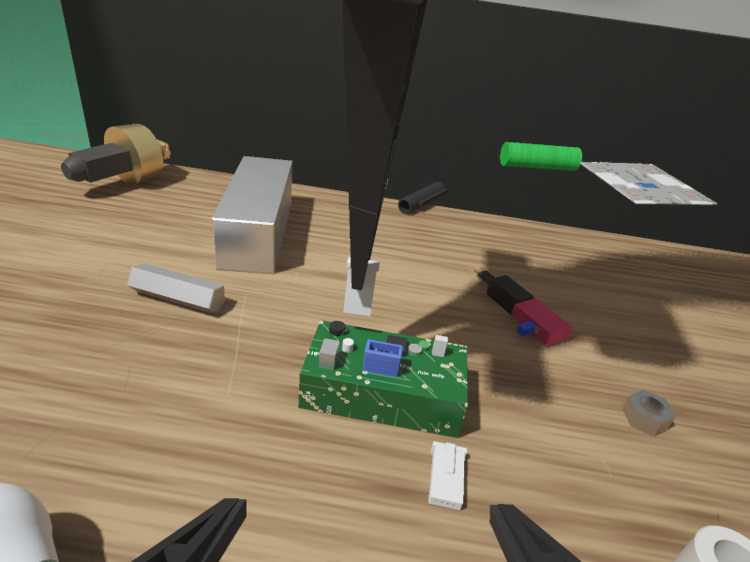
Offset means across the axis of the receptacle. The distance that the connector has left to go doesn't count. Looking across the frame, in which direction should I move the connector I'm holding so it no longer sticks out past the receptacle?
To the right.

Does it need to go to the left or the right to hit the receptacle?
right

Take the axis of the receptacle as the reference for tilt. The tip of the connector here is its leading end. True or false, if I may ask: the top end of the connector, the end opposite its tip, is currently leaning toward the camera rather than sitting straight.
False

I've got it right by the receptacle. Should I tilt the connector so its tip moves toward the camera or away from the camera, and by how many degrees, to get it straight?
Tip away from the camera, 6.9°

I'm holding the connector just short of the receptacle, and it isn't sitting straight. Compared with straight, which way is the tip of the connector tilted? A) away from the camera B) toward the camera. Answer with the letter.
B

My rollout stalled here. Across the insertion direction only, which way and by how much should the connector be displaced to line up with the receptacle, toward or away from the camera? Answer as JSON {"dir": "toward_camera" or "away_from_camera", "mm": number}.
{"dir": "toward_camera", "mm": 19.2}
